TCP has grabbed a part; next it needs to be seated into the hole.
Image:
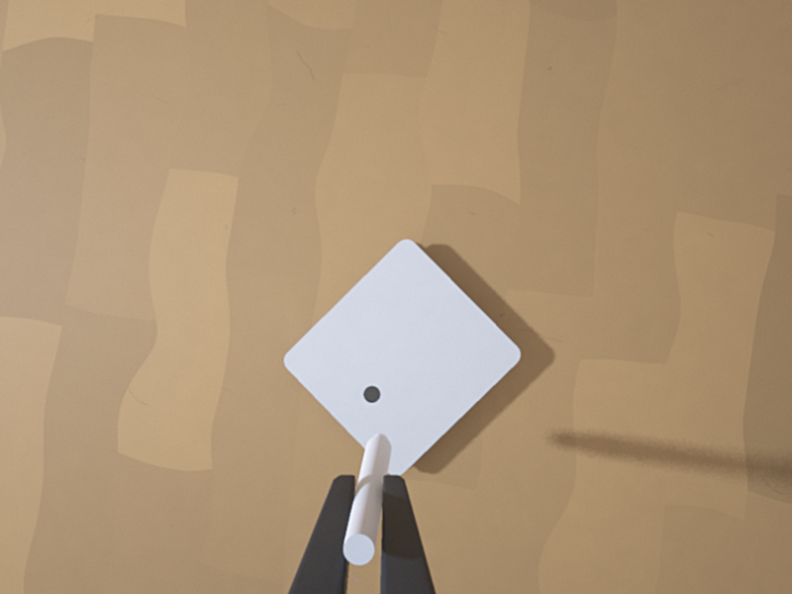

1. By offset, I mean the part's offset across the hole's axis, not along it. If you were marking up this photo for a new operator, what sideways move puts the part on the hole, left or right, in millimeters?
Left, 5.1 mm
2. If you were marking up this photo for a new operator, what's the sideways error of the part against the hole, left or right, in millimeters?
Right, 5.1 mm
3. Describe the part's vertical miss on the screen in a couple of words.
Too far down
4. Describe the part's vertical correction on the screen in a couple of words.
Move it up
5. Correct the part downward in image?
No
